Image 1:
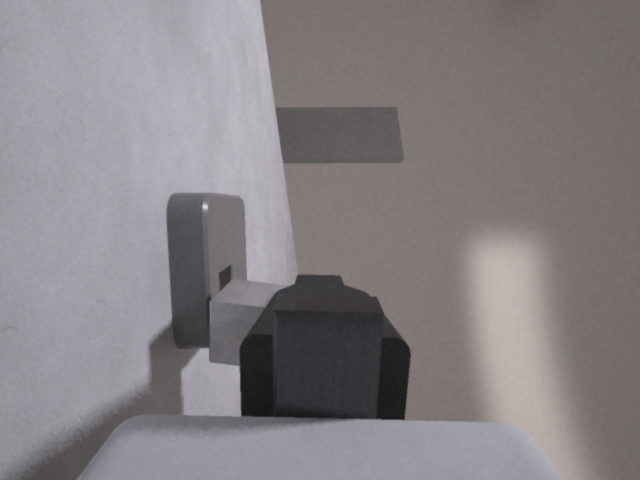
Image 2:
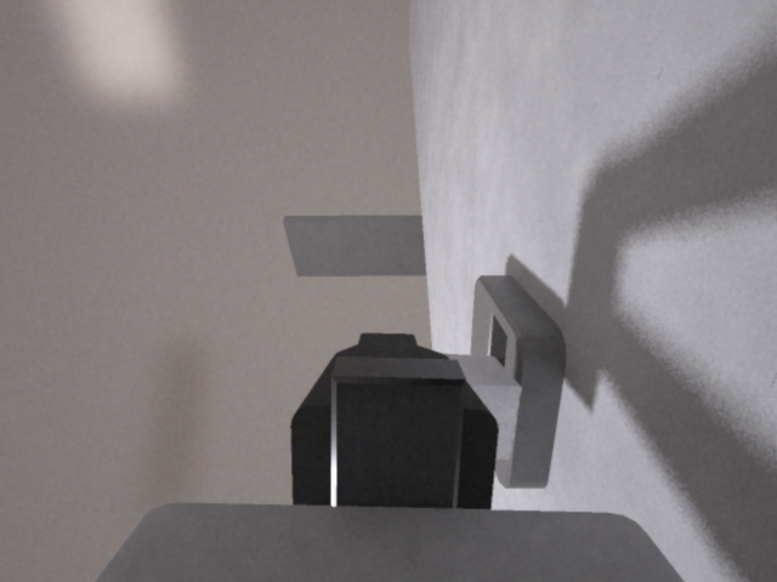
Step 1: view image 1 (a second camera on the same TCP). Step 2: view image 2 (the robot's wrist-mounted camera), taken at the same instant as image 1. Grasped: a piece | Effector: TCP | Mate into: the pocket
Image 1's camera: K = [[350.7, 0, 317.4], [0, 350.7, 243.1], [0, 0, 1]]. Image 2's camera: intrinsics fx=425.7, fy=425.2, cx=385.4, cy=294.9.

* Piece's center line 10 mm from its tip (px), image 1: x=246, y=320

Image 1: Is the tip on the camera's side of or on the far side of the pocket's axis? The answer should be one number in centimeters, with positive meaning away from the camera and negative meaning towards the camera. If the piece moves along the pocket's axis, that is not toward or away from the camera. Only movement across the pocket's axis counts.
-3.53

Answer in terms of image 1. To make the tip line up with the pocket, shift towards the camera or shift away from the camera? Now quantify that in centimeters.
3.53 cm away
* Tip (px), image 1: x=220, y=317
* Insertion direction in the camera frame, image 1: [-1.00, 0.01, -0.01]

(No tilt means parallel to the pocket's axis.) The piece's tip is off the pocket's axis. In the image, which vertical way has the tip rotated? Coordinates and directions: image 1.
Up
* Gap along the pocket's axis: 0.67 cm
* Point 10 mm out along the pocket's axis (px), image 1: x=247, y=293
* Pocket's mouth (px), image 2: x=496, y=352
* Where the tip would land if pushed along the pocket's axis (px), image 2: x=523, y=404
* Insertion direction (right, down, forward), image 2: [1.00, -0.01, -0.01]

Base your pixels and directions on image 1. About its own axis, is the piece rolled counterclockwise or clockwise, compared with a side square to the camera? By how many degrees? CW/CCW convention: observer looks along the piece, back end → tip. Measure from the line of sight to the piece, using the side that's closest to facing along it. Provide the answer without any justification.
27° counterclockwise
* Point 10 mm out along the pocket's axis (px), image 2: x=471, y=352
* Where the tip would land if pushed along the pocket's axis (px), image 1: x=203, y=317
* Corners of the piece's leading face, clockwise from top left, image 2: x=495, y=358, x=521, y=387, x=509, y=456, x=486, y=418
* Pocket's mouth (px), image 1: x=227, y=293
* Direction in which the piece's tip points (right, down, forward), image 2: [0.99, 0.07, 0.10]
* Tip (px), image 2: x=502, y=404

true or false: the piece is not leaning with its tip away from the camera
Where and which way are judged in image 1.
false

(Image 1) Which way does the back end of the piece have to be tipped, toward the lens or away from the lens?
Away from the lens

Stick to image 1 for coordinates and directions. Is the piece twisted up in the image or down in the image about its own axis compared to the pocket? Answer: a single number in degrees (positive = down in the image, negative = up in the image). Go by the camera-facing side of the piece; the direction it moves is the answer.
7
